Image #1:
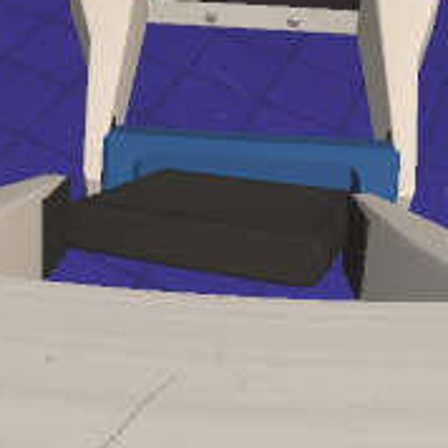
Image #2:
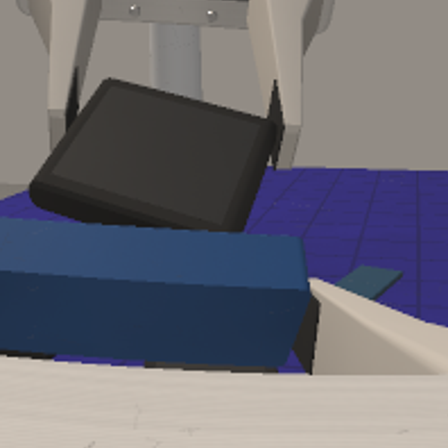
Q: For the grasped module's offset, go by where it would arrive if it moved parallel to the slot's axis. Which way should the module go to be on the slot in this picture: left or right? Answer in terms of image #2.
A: right
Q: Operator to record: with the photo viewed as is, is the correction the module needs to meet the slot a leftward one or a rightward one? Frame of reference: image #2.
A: Rightward
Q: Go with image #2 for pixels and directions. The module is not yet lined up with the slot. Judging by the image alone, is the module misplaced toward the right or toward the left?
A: Toward the left
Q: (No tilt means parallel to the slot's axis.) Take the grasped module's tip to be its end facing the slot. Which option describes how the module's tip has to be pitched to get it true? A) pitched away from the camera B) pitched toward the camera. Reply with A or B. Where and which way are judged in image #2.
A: B
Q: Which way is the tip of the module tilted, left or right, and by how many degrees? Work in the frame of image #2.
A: Left, 17.8 degrees
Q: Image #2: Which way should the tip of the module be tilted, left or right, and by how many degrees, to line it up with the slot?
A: Right, 17.8 degrees
